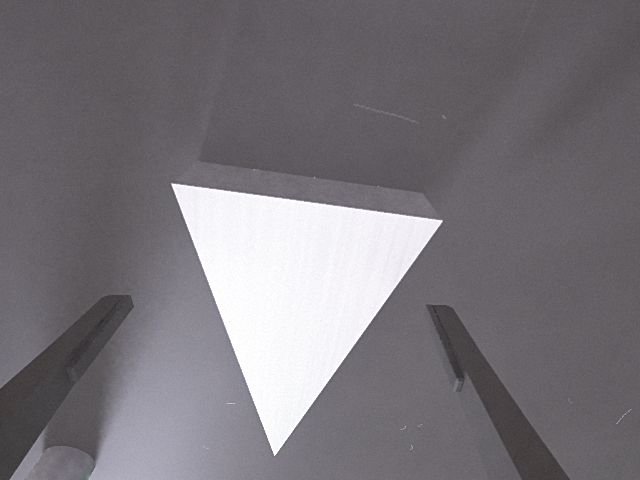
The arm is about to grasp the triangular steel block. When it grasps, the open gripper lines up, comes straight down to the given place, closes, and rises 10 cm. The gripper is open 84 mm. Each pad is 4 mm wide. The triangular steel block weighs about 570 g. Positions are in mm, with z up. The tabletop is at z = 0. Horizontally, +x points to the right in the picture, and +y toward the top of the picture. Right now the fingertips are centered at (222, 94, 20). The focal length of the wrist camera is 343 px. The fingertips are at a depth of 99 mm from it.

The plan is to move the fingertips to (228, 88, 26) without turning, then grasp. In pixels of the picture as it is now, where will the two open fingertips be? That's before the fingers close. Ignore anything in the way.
(150, 328) and (448, 337)

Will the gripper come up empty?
Yes.
